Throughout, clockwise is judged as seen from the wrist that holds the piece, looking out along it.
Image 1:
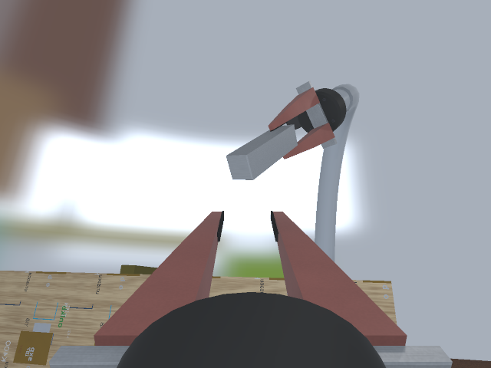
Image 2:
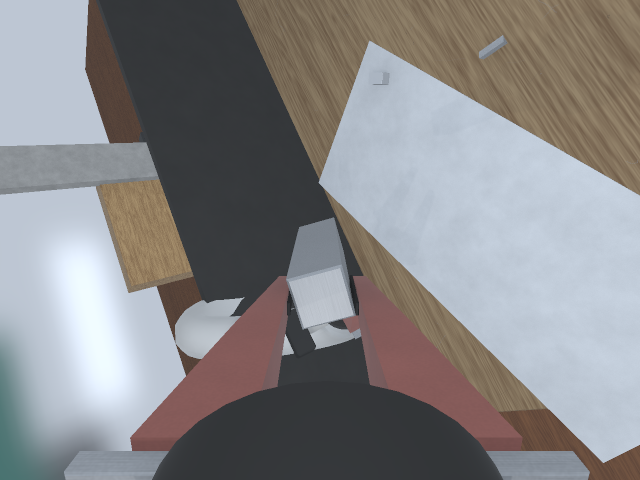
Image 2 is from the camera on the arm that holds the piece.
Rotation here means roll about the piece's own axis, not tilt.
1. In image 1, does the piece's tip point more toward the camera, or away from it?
Toward
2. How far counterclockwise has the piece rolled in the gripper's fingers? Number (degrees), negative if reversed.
16
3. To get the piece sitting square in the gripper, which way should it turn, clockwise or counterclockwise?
Clockwise
